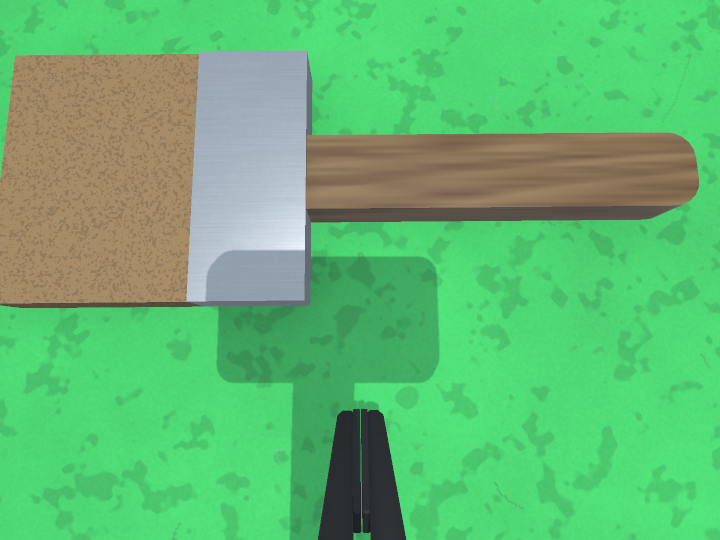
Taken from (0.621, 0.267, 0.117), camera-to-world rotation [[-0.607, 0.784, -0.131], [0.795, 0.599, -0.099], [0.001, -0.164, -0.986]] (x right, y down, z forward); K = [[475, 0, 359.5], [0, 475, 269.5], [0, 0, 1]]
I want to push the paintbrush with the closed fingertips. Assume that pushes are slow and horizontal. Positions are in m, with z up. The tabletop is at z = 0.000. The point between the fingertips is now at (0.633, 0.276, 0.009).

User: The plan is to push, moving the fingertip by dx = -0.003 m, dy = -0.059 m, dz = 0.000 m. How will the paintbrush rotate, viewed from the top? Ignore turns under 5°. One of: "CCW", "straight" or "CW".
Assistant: CW
